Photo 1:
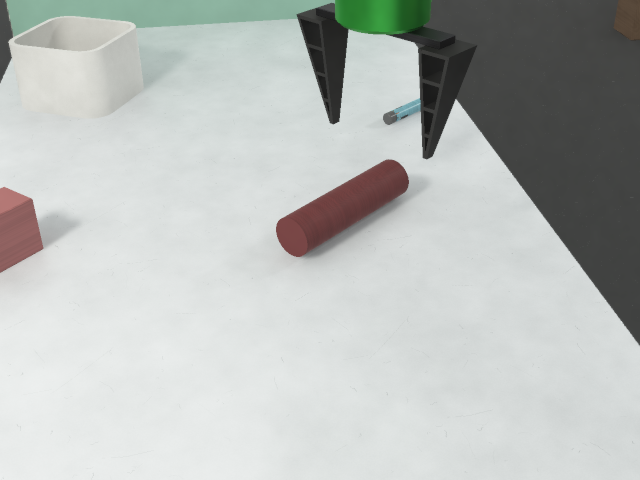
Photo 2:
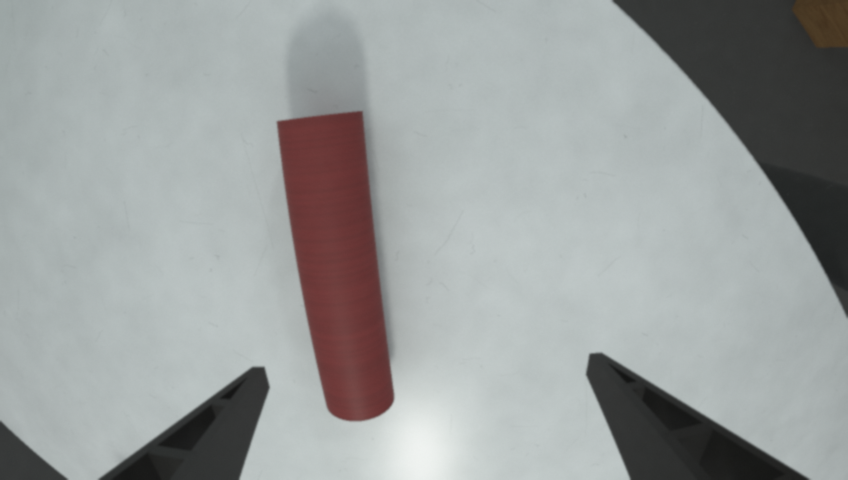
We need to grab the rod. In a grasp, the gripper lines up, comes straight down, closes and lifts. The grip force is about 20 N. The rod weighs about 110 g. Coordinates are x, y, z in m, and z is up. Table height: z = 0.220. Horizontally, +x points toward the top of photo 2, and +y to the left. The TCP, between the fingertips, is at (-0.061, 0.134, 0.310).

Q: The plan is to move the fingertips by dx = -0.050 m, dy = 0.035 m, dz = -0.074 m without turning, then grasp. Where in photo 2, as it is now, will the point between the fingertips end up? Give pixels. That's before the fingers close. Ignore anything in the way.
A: (349, 370)

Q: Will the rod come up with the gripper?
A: Yes

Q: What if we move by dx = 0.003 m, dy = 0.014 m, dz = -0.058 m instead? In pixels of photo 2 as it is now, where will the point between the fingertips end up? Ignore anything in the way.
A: (387, 282)

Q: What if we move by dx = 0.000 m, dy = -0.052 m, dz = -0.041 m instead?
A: (567, 304)

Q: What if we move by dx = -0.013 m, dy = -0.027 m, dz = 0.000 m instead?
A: (521, 410)

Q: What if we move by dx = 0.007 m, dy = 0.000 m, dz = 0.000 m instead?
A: (427, 353)

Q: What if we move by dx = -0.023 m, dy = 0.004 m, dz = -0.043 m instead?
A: (415, 358)

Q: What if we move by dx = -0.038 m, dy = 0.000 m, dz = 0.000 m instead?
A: (427, 471)

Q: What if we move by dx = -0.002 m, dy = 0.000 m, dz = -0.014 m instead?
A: (426, 355)
